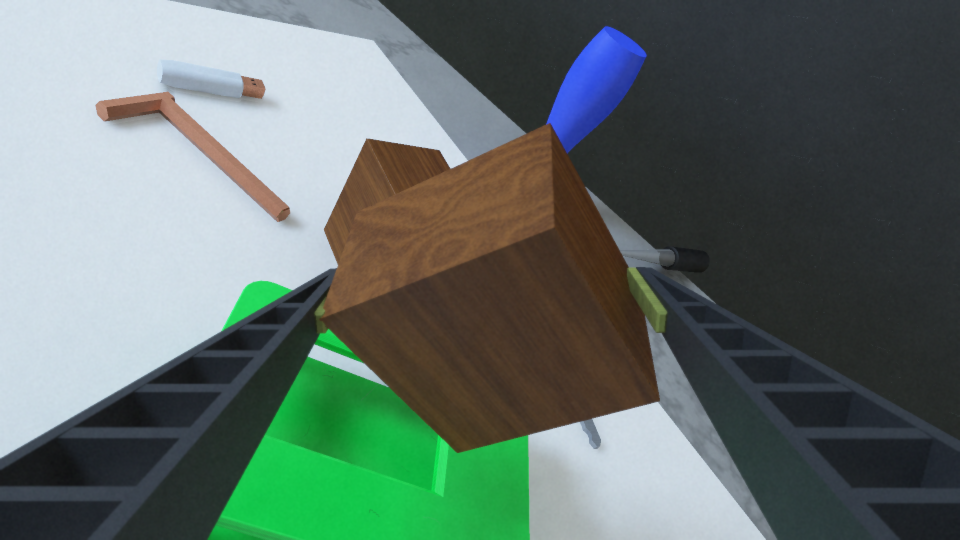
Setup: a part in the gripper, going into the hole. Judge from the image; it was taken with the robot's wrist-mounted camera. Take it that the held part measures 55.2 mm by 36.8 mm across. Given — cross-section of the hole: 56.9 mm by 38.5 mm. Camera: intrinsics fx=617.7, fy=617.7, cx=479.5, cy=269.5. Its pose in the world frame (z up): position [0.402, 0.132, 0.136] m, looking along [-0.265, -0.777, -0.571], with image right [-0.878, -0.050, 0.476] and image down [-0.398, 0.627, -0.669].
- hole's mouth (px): (359, 402)
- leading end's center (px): (407, 334)
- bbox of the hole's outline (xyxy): [245, 322, 449, 488]
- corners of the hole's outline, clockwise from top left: (287, 322), (449, 386), (437, 488), (245, 423)
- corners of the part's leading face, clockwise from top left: (356, 212), (468, 344), (456, 453), (318, 319)
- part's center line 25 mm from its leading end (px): (493, 303)
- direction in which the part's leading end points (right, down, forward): [-0.87, 0.33, 0.38]
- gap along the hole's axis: 41 mm
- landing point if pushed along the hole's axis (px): (349, 421)
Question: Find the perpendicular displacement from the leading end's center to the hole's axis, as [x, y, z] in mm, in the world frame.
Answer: [-1.7, -7.6, 0.0]
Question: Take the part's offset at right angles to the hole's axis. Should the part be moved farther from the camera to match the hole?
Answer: Yes
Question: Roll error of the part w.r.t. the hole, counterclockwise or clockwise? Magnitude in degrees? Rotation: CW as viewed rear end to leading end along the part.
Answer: 2 degrees counterclockwise
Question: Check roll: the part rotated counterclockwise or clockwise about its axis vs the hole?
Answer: counterclockwise
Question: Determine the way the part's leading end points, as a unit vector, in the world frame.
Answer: [0.53, -0.04, -0.85]
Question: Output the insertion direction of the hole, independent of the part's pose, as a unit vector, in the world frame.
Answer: [0.00, 0.00, -1.00]
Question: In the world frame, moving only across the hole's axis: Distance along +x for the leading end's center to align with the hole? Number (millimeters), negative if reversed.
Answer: -2
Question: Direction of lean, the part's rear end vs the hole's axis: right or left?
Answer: right
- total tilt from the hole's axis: 32 degrees
